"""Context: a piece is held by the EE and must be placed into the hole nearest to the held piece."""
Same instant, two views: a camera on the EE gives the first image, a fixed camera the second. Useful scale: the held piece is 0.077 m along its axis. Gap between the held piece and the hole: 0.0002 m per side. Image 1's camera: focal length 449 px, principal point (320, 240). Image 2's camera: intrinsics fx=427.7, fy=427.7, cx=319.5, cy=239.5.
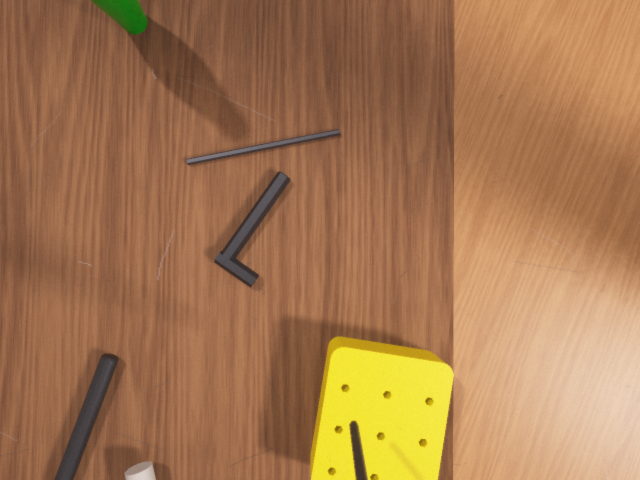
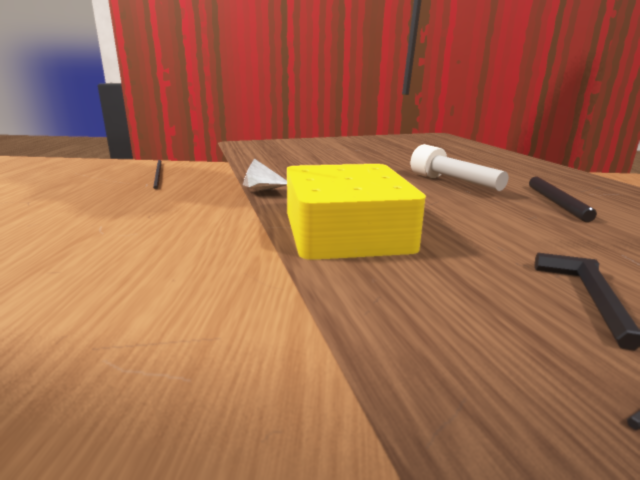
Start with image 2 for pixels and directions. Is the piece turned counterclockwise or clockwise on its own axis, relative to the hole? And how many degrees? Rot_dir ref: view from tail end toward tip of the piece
Hard to tell from this view: somewhere between 4 degrees counterclockwise and 36 degrees counterclockwise. I'd look again from closer, or from another side.
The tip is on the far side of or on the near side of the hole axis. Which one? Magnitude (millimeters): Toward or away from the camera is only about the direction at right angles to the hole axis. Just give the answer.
Far side, 1 mm
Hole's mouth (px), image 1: (345, 388)
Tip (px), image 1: (353, 424)
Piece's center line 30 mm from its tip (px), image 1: (359, 464)
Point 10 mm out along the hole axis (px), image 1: (346, 395)
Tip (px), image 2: (405, 94)
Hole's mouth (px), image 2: (397, 187)
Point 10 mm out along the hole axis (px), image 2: (399, 165)
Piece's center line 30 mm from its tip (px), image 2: (415, 14)
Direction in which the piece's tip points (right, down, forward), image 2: [-0.06, 0.92, 0.38]
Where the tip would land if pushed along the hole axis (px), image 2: (397, 187)
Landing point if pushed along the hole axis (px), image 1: (344, 389)
